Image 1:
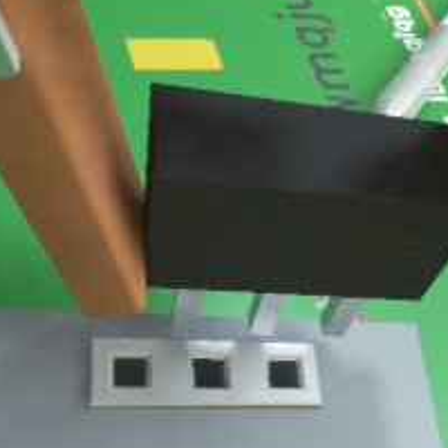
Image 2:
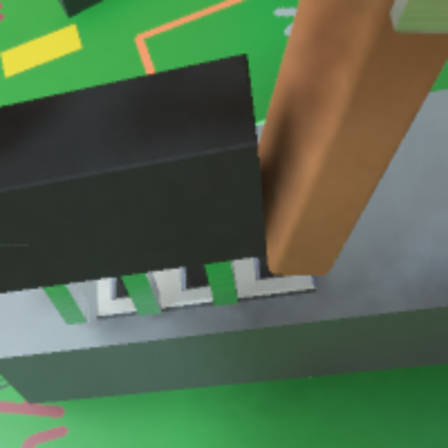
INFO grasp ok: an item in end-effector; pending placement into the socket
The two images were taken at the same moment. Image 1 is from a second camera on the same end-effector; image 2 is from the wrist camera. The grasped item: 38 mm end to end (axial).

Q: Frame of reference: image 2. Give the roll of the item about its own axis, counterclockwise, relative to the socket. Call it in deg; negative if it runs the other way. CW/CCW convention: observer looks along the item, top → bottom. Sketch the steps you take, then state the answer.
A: Across its bottom, its midline runs from x=67, y=315 to x=237, y=293
Matched to the socket, that would run from x=67, y=315 to x=237, y=293
So it's rolled about 0°
Answer: 0
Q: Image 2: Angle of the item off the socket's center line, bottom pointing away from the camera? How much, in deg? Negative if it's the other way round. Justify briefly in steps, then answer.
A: Bottom at x=149, y=304
30 mm back along its center line: x=98, y=177
If it were straight, that would be at x=98, y=177
The difference has a component of 0.0 px away from the camera
At about 6.25 px/mm, that's 0.0 / 6.25 = 0.0 mm
Its top leans asin(0.0 / 30) = 0° that way
Answer: 0
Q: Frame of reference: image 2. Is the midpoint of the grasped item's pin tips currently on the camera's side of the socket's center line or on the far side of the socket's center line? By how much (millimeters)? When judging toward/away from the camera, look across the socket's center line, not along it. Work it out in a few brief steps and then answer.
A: Image 2: bottom at x=149, y=304, socket at x=199, y=271
Image 1: bottom at x=259, y=324, socket at x=209, y=370
Let g be the gap along the axis, d the offset away from image 2's camera, and s the offset to the right in image 2
s ≈ -9.3 mm
In image 2 it looks -3.0 mm out along the axis: 0.56 g + 0.82 d + 0.06 s = -3.0
In image 1 it looks 9.2 mm out along the axis: 0.47 g - 0.77 d - 0.43 s = 9.2
Solving: g = 2.9 mm, d = -5.0 mm
Answer: camera's side, 5.0 mm
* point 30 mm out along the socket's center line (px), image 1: x=242, y=252
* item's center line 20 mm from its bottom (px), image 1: x=288, y=246
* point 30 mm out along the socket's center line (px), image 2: x=166, y=139
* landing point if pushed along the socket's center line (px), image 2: x=153, y=314
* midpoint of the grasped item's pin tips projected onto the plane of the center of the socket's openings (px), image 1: x=256, y=333
